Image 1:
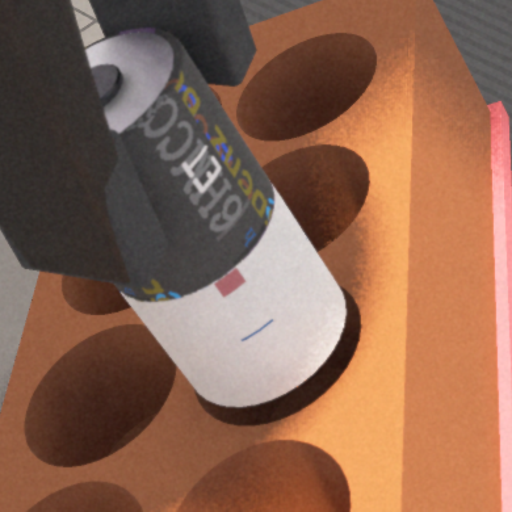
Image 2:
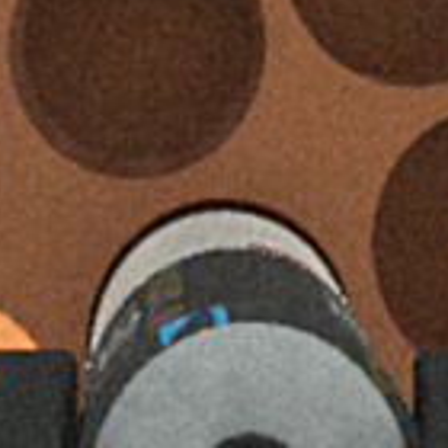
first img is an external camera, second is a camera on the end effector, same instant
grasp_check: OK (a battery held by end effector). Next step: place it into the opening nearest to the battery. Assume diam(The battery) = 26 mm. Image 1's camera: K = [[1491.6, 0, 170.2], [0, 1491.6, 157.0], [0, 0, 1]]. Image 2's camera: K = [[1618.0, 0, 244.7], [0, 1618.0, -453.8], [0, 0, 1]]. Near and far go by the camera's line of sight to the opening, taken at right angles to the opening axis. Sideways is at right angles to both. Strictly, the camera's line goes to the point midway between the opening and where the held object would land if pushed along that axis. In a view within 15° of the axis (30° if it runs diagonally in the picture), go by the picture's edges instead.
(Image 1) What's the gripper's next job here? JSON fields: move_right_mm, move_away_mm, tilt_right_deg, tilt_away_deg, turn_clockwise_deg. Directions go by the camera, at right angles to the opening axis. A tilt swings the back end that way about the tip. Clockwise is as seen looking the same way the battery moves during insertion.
{"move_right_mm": 0.0, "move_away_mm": 0.1, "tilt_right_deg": 0, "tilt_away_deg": 0, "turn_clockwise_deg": 0}
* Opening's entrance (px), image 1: [275, 349]
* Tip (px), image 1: [266, 336]
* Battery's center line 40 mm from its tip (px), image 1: [132, 147]
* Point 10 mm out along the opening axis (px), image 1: [245, 306]
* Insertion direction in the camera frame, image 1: [0.48, 0.69, 0.54]
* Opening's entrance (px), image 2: [221, 342]
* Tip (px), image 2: [221, 349]
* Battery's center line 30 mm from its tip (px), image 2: [236, 427]
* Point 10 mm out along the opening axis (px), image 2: [225, 364]
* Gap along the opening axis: 3 mm
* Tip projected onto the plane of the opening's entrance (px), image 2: [220, 342]
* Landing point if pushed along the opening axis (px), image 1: [275, 349]
